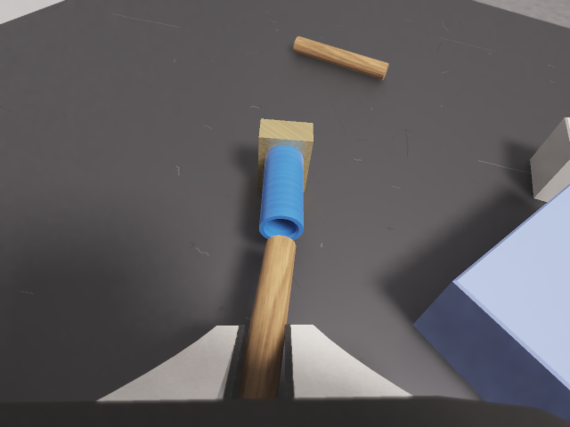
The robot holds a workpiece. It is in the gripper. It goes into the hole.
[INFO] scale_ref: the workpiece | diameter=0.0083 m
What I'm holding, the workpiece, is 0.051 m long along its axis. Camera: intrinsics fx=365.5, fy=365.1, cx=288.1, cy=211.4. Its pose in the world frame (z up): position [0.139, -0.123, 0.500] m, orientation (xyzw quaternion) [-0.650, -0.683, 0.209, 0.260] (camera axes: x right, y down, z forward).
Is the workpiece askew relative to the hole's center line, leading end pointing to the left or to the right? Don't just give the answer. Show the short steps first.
Leading end at x=281, y=245
30 mm back along its center line: x=264, y=350
If it were straight, that would be at x=276, y=356
The difference has a component of 12.4 px to the left
At about 4.51 px/mm, that's 12.4 / 4.51 = 2.7 mm
Its rear end leans asin(2.7 / 30) = 5° that way, so its leading end points to the right
=> Right
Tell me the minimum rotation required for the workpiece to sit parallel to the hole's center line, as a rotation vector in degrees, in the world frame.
[0, 6, 6]
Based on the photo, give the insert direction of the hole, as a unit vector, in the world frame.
[-1.00, 0.00, 0.00]
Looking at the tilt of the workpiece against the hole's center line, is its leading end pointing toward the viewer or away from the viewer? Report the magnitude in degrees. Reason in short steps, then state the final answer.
If it were straight, the workpiece would be seen about 57° from end-on
It's seen about 51° from end-on
Its rear end leans 57 - 51 = 6° toward the viewer, so its leading end points away from the viewer
=> Away, 6°
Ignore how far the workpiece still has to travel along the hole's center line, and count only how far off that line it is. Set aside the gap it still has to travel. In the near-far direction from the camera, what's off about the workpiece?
It's too near the camera.
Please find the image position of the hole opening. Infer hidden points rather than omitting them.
x=281, y=229
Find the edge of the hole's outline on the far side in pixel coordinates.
x=280, y=238
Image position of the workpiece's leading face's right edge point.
x=295, y=247
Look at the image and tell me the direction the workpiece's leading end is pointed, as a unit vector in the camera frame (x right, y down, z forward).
[0.11, -0.70, 0.70]
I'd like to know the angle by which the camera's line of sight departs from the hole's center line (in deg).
54°
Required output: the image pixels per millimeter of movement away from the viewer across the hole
2.0
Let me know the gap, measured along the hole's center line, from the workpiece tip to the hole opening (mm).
6.7 mm
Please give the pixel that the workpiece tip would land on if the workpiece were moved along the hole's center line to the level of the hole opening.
x=281, y=225
